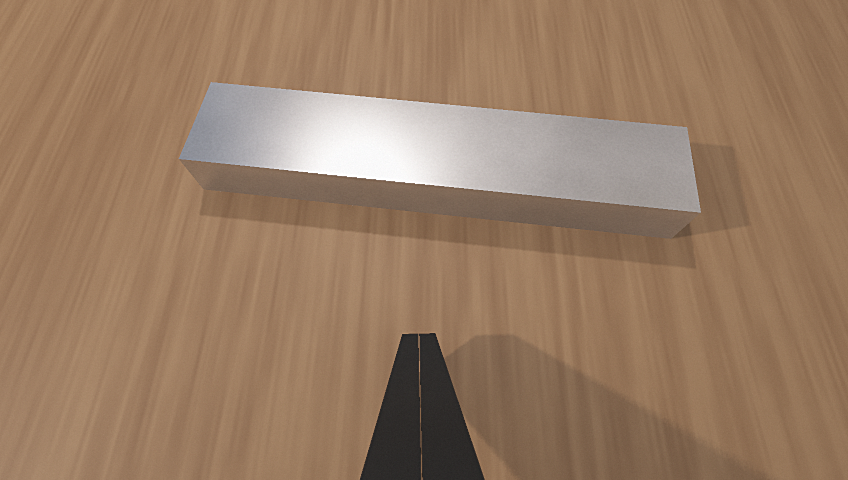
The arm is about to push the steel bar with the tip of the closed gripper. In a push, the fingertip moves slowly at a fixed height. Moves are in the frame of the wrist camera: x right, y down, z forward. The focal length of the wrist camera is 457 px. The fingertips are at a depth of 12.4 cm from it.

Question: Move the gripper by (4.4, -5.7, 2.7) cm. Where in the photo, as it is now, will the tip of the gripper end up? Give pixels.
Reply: (553, 158)

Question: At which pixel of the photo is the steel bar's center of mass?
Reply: (437, 159)

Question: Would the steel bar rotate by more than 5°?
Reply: Yes
